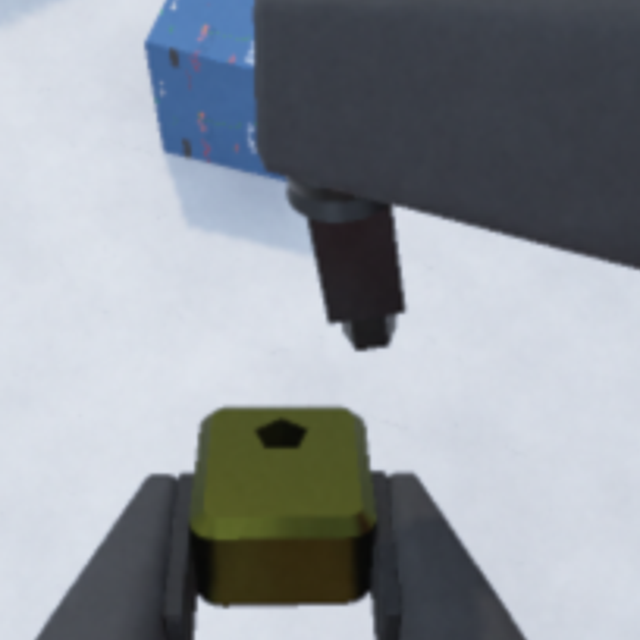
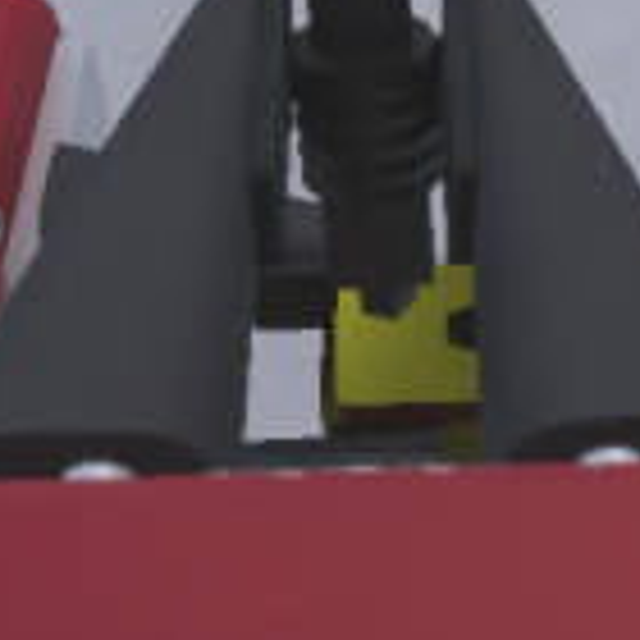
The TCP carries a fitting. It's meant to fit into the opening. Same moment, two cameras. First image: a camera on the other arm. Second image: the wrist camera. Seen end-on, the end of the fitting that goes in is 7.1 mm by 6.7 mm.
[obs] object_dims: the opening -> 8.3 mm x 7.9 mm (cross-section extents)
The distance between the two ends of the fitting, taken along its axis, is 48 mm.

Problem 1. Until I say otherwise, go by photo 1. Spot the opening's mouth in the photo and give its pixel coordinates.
[281, 434]
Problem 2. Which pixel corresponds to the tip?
[371, 336]
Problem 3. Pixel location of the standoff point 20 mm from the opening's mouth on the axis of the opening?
[279, 318]
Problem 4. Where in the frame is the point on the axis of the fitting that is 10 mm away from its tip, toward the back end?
[359, 267]
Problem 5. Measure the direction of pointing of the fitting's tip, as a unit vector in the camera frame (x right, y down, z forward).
[0.12, 0.69, 0.72]
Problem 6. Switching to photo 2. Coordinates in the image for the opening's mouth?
[471, 328]
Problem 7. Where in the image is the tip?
[387, 300]
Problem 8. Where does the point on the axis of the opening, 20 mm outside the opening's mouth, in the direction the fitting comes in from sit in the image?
[477, 241]
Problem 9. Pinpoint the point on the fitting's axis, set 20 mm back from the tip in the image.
[375, 171]
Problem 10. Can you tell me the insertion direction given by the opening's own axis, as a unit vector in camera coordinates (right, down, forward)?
[-0.07, 0.70, 0.71]
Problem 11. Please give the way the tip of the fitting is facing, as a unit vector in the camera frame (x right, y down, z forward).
[0.01, 0.82, 0.57]
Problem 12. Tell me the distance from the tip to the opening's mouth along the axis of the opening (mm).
24.4
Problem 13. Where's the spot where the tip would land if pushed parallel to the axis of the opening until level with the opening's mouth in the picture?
[388, 406]
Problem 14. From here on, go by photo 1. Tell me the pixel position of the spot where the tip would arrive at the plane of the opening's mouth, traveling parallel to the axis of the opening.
[363, 482]
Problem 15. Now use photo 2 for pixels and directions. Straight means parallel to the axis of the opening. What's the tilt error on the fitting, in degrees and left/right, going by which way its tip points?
4° right
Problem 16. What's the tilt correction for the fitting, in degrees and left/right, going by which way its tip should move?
4° left
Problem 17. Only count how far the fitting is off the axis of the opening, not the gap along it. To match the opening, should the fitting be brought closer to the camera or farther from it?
Farther
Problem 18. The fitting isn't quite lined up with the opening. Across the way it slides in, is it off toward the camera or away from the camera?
toward
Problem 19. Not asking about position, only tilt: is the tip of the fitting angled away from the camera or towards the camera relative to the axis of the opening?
towards
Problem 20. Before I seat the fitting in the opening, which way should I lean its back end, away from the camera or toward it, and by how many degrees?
Toward the camera, by 11 degrees.
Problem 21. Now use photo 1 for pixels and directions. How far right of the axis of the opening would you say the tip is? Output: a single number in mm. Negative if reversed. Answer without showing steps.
12.1
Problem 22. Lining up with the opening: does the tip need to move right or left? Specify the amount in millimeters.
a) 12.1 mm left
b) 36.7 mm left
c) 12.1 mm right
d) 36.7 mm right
a
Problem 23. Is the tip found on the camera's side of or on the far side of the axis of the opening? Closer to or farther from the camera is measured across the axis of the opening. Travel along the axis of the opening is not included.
camera's side
